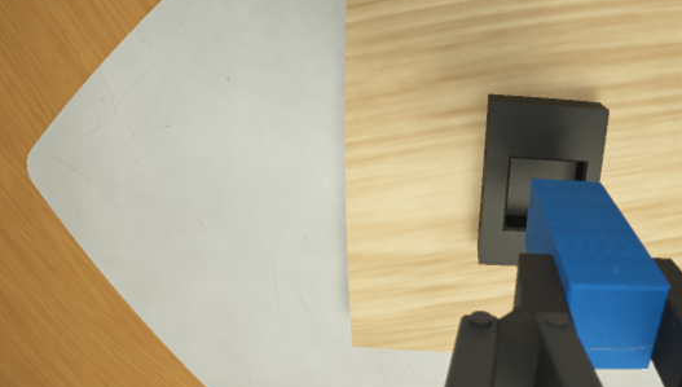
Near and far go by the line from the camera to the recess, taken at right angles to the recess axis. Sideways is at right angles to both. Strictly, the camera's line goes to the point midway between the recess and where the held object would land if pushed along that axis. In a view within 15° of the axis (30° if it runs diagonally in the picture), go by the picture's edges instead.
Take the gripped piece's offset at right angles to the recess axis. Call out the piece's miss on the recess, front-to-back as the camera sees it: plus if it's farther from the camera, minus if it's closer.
-3.7 mm
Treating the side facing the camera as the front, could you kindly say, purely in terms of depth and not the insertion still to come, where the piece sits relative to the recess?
In front of it
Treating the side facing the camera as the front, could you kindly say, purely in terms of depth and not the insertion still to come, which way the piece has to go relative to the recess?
Toward the back
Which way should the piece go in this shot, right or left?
It should go left.
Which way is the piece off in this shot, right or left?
It's off to the right.
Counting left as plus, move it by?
3.5 mm
